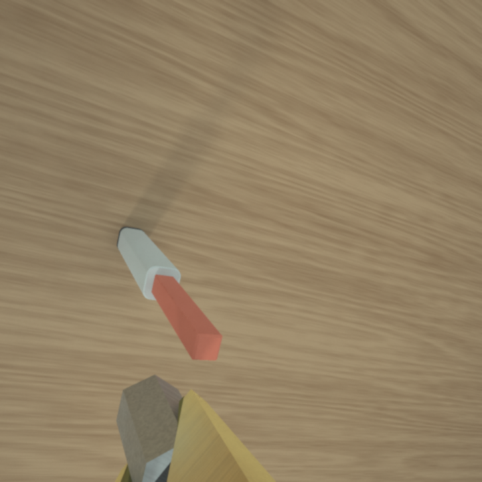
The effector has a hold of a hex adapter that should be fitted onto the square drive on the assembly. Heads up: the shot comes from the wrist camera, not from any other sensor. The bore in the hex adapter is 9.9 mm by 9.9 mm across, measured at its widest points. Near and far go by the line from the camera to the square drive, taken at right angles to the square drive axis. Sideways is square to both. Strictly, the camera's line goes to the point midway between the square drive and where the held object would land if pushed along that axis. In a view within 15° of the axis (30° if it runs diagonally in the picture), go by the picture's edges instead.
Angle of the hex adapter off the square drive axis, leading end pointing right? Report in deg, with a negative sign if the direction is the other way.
-2
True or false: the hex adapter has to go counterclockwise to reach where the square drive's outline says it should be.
True.
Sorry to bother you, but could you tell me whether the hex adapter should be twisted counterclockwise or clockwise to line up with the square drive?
Counterclockwise
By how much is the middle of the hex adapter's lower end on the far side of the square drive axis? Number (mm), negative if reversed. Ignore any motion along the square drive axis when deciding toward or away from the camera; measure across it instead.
3.7
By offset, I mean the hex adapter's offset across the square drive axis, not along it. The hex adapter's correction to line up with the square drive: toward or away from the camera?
Toward
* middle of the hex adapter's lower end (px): (147, 404)
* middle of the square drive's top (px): (207, 348)
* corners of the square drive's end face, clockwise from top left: (199, 336), (221, 338), (216, 359), (194, 358)
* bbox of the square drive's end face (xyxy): [194, 336, 221, 359]
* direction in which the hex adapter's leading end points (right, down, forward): [-0.42, -0.21, 0.88]
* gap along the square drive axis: 4.8 mm
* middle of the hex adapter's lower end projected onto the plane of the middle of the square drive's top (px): (144, 395)
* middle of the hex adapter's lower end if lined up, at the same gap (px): (212, 354)
